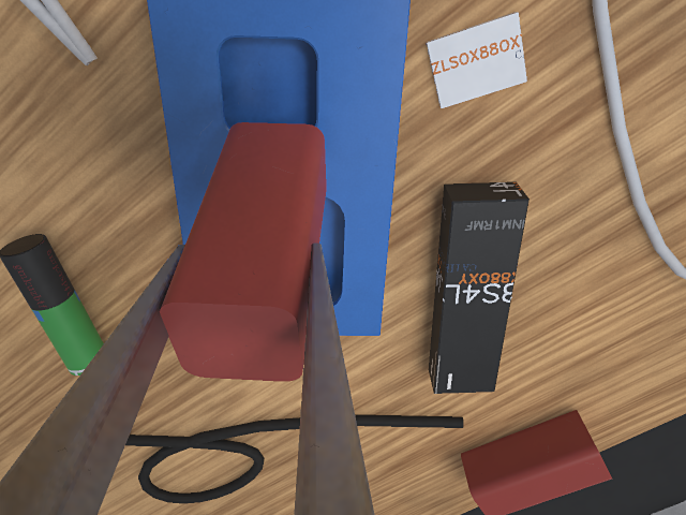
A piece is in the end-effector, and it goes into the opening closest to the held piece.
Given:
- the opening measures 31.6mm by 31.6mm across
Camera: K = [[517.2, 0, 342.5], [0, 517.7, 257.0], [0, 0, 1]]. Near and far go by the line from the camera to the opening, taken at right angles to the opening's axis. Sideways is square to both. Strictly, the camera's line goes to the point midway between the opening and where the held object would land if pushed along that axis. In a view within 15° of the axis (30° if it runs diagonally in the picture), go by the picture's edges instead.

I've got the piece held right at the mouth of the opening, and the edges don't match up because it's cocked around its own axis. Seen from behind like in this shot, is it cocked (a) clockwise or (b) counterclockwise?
b
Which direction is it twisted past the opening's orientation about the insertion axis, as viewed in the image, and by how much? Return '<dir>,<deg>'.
counterclockwise,2
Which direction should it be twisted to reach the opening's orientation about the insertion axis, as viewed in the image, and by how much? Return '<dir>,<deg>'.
clockwise,2
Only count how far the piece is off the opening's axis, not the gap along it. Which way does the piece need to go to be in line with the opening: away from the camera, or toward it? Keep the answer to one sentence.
It needs to go toward the camera.
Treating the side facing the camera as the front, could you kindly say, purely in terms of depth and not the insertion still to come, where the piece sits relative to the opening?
Behind it
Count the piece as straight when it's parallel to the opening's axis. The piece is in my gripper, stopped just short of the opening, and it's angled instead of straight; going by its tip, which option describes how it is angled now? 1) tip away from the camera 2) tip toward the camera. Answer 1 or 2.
2
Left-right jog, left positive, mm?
10 mm
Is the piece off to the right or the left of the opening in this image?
The right
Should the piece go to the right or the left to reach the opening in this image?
The left
